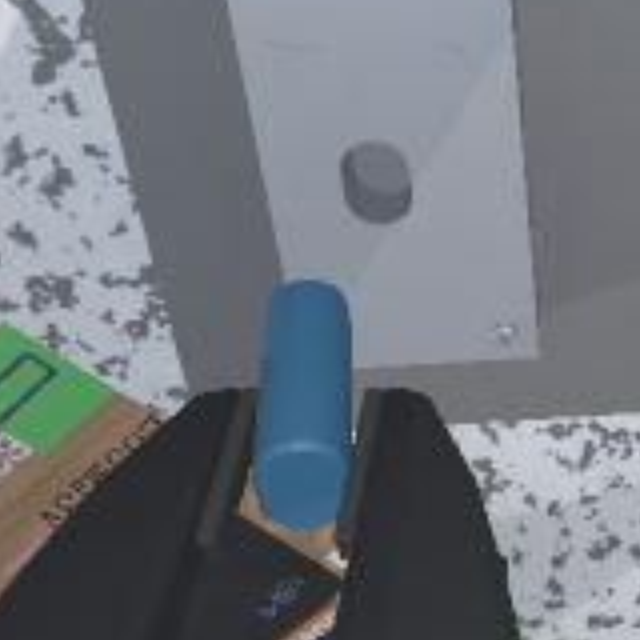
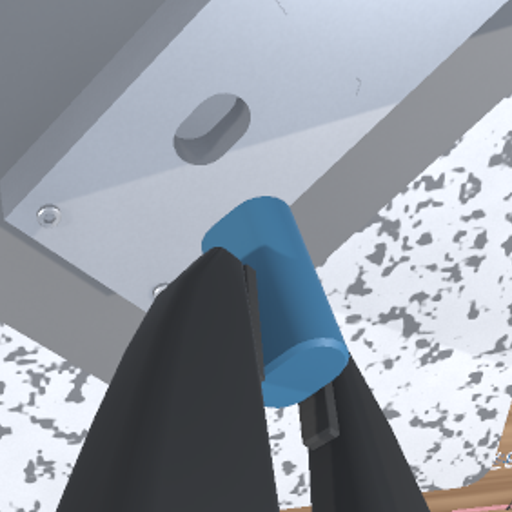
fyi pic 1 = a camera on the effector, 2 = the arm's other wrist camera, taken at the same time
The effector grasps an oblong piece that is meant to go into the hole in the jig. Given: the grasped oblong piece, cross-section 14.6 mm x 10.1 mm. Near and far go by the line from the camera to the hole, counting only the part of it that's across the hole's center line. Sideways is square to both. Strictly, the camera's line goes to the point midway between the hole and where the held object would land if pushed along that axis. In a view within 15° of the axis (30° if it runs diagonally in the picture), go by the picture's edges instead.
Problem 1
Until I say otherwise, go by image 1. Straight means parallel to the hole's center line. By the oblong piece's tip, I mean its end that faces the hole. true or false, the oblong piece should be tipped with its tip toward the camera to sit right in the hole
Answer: false
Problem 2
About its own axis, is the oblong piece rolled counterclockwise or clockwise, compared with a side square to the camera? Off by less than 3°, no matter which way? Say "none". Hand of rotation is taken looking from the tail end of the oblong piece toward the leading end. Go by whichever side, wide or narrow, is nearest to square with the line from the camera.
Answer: counterclockwise
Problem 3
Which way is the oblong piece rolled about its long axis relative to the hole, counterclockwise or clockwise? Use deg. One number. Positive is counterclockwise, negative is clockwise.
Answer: -1
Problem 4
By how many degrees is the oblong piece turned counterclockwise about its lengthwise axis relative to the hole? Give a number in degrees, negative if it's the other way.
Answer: -1
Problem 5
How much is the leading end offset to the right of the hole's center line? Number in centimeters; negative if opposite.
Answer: -0.4
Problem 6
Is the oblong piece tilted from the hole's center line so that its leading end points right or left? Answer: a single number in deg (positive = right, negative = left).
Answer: -9
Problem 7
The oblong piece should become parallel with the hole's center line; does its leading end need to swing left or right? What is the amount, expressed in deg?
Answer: right, 9°
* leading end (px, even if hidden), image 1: (309, 318)
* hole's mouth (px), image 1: (377, 183)
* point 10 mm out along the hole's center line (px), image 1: (368, 217)
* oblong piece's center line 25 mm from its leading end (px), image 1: (303, 467)
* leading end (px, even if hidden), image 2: (245, 228)
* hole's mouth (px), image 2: (212, 130)
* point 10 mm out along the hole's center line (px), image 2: (225, 159)
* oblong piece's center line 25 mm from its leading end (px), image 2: (292, 357)
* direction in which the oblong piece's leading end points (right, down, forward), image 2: [-0.20, -0.73, 0.65]
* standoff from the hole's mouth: 3.5 cm
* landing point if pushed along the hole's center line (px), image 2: (196, 116)
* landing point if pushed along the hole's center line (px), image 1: (350, 184)
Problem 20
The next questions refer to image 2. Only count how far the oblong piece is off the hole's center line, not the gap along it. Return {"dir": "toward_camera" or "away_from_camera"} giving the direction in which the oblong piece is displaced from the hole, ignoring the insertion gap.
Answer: {"dir": "toward_camera"}
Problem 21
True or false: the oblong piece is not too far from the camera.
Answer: True
